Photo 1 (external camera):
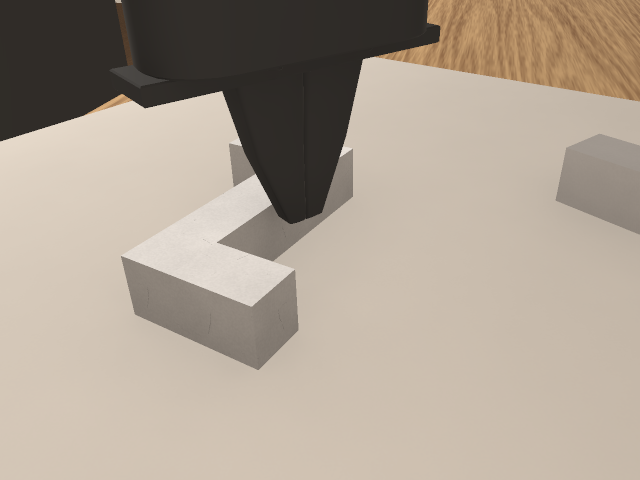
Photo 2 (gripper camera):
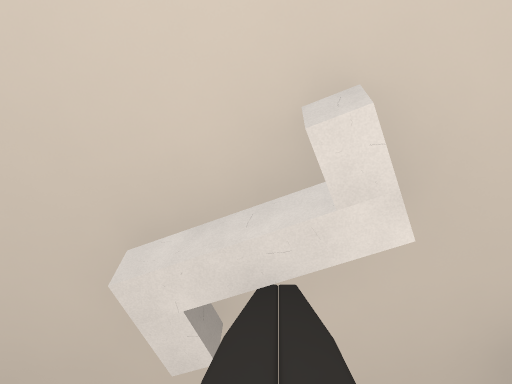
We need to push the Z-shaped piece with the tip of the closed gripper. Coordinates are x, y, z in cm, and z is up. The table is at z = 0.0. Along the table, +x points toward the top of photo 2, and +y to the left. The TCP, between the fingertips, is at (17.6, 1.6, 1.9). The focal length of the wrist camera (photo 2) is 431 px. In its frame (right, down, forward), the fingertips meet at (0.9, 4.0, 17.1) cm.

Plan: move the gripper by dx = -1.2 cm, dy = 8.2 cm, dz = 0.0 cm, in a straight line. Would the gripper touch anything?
Yes

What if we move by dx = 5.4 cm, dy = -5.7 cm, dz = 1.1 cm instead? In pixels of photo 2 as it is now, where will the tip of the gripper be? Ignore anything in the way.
(464, 185)
